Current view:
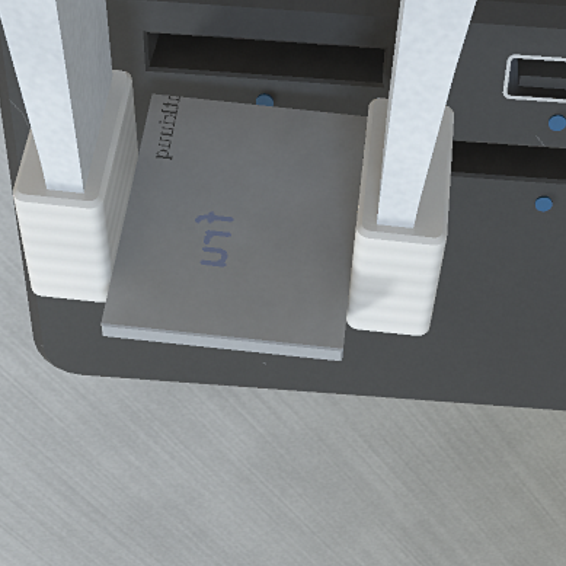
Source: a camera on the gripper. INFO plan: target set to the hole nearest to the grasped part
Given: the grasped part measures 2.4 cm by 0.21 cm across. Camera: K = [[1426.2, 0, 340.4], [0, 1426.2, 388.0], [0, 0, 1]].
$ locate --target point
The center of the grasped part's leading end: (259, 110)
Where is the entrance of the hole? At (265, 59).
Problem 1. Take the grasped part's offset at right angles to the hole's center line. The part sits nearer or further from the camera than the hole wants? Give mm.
Further, 4.7 mm.
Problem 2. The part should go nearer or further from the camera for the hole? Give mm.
Nearer, 4.7 mm.
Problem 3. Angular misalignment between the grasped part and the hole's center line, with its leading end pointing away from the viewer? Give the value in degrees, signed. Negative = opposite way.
-13
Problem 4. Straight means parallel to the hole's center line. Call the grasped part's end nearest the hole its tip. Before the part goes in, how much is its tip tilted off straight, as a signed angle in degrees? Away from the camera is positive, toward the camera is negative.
-13°
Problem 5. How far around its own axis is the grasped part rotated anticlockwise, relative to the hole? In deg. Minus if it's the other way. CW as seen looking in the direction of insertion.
-2
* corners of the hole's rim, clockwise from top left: (146, 33), (384, 50), (382, 84), (148, 68)
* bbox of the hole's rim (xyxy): [146, 33, 384, 84]
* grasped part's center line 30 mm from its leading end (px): (224, 327)
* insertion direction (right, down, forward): [0.06, -0.68, 0.73]
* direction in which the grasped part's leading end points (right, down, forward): [0.09, -0.83, 0.55]
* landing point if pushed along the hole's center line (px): (262, 96)
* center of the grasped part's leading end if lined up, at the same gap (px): (262, 73)
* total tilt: 13°
